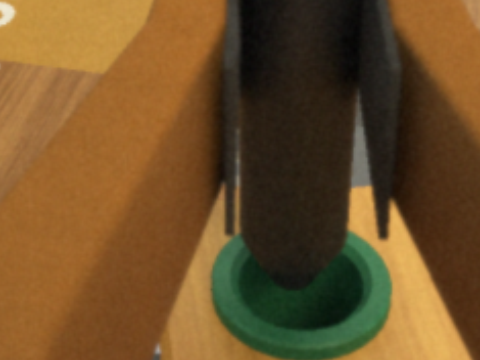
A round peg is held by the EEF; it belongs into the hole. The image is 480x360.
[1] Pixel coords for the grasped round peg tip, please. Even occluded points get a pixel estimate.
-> [291, 275]
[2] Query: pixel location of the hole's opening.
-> [300, 277]
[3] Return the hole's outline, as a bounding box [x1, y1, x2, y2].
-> [238, 233, 363, 324]
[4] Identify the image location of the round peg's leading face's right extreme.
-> [313, 276]
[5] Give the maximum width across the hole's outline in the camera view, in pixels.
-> 126 px
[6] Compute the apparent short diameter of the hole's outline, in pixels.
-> 90 px
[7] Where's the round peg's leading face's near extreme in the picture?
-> [291, 290]
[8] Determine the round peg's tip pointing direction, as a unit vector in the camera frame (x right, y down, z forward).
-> [0.05, 0.84, 0.54]
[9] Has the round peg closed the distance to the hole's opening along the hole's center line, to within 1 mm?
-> yes
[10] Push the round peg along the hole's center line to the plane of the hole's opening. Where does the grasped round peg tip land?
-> [291, 276]
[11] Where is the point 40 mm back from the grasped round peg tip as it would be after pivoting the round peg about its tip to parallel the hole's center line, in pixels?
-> [299, 33]
